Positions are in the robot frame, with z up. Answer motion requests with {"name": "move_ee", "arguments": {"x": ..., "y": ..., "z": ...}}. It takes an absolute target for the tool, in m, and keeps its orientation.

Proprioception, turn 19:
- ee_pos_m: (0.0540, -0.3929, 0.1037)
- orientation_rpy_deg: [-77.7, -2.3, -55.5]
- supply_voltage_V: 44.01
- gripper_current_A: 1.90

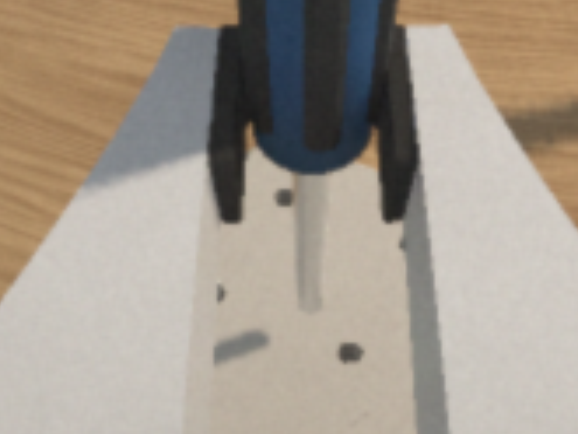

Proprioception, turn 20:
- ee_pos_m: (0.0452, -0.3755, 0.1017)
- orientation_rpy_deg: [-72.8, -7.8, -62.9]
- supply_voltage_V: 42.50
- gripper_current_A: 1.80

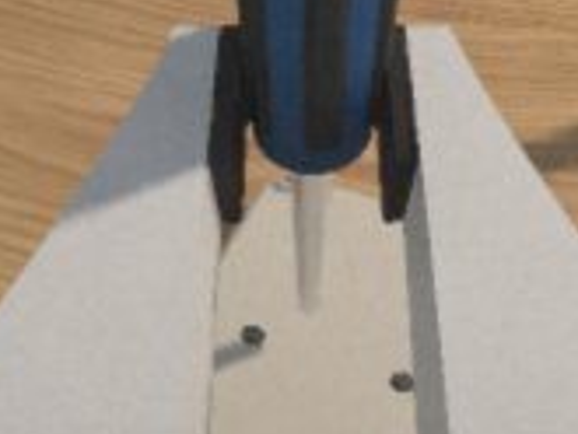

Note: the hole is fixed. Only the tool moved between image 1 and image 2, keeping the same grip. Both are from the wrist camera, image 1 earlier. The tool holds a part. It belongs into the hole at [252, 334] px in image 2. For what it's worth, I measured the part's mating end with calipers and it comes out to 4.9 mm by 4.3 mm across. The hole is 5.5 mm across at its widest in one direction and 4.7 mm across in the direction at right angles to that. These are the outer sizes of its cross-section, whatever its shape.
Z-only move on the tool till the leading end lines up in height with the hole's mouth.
{"name": "move_ee", "arguments": {"x": 0.0452, "y": -0.3755, "z": 0.0892}}
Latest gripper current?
1.80 A
